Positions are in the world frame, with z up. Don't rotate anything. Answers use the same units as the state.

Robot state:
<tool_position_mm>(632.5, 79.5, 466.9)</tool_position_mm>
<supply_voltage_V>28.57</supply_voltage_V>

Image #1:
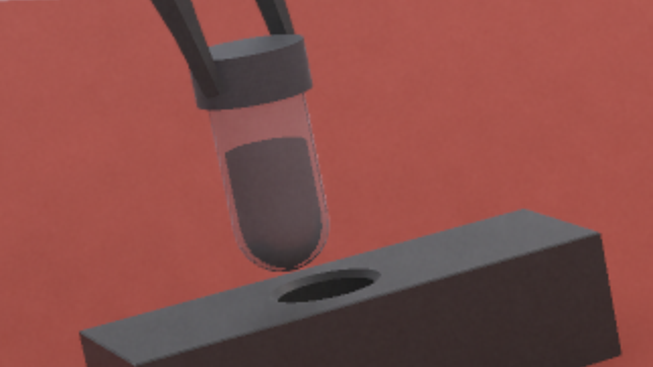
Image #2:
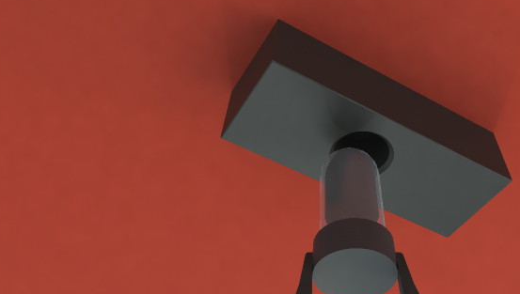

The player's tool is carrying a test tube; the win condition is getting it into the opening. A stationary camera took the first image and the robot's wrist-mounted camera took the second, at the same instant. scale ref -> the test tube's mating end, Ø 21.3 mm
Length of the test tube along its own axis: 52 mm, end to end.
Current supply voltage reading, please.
28.57 V
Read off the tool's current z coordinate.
466.9
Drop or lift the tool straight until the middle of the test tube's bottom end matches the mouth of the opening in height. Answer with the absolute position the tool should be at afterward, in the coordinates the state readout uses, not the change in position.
(632.5, 79.5, 461.3)
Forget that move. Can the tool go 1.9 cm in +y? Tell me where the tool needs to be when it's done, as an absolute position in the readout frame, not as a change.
(632.5, 98.5, 466.9)
